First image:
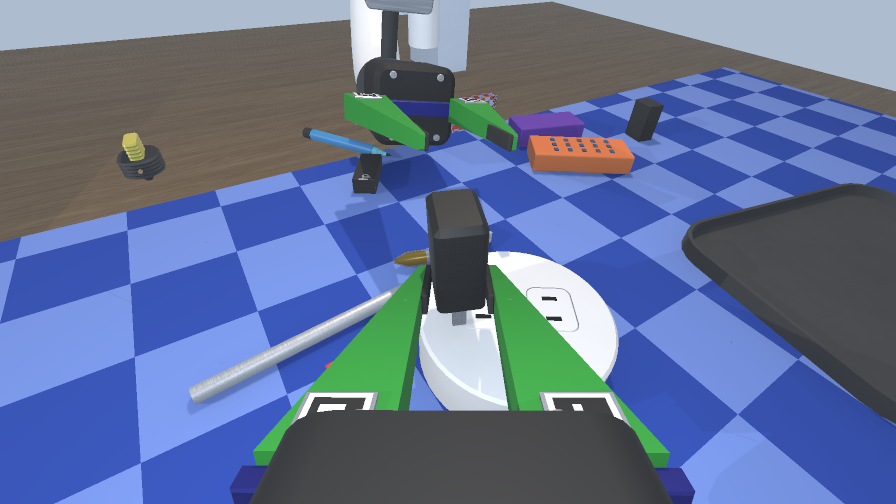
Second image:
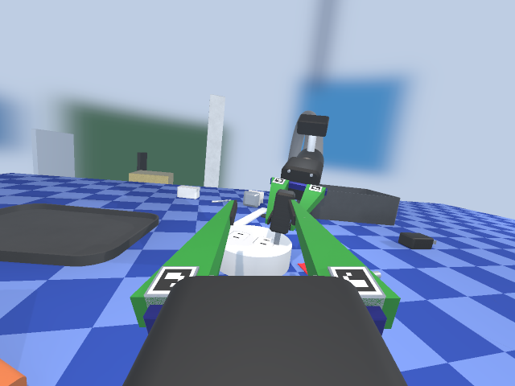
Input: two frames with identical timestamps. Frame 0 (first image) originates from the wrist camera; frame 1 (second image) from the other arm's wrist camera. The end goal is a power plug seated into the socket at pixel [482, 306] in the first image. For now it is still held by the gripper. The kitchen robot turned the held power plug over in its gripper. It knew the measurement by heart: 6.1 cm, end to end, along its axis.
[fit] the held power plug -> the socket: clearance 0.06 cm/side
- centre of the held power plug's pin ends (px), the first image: (456, 313)
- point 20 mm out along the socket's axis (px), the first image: (486, 276)
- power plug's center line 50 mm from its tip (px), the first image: (456, 230)
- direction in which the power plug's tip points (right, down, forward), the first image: [0.02, 0.75, 0.66]
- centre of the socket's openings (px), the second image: (264, 241)
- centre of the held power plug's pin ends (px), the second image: (276, 242)
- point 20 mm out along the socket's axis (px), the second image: (266, 225)
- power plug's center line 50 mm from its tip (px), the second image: (284, 201)
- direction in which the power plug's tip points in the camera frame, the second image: [-0.16, 0.97, 0.18]
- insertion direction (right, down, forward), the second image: [-0.11, 0.98, 0.16]
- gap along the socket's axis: 0.3 mm
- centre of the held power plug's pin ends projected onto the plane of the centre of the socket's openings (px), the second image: (276, 242)
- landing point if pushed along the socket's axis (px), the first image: (456, 314)
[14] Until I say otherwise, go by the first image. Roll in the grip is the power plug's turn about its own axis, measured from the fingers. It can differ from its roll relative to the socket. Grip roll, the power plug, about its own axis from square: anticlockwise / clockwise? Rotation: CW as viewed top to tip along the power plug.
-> anticlockwise
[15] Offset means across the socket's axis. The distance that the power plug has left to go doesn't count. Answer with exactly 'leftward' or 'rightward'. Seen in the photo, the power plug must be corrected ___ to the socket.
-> rightward
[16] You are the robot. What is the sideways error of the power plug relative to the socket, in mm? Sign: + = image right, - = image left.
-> -11.8 mm
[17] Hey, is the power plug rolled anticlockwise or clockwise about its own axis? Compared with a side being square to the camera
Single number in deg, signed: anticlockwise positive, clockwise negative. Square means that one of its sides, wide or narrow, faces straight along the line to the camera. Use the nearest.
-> 9
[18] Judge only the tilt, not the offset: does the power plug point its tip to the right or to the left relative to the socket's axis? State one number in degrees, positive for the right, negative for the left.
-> 3
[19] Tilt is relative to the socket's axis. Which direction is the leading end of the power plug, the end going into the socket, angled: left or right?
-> right
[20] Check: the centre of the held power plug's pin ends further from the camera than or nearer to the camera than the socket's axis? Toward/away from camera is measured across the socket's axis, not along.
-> nearer
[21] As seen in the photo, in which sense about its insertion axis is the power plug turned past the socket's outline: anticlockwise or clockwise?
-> anticlockwise
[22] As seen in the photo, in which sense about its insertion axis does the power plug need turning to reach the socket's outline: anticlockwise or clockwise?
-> clockwise
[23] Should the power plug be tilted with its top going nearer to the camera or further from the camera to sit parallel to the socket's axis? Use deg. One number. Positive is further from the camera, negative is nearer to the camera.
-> 0
